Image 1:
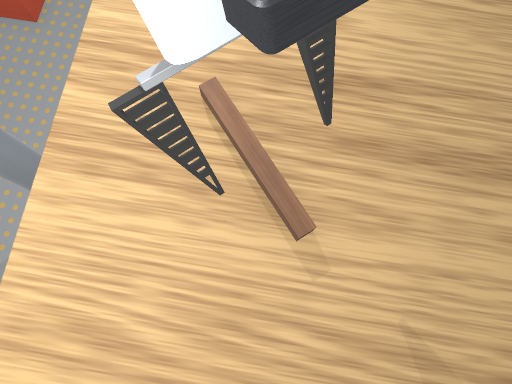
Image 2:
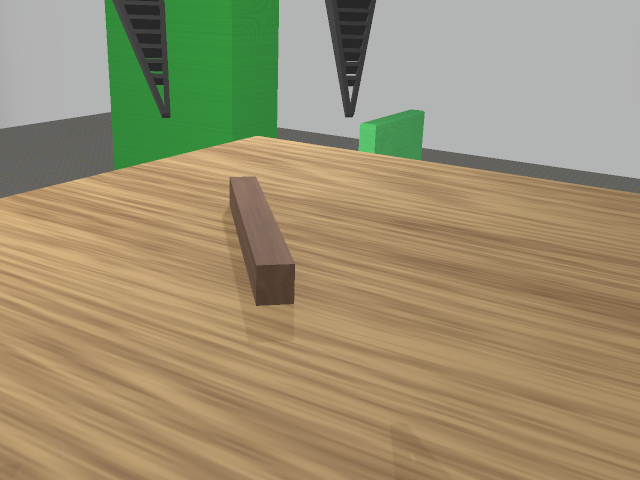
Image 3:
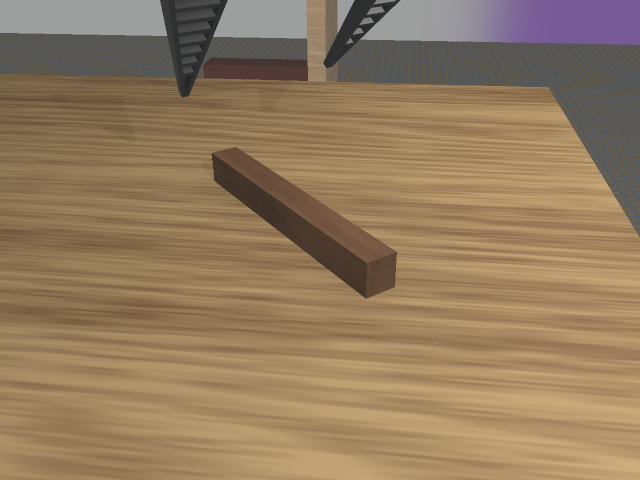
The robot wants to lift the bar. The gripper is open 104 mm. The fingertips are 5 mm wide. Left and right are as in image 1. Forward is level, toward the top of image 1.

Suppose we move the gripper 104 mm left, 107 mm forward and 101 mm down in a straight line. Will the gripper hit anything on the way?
Yes
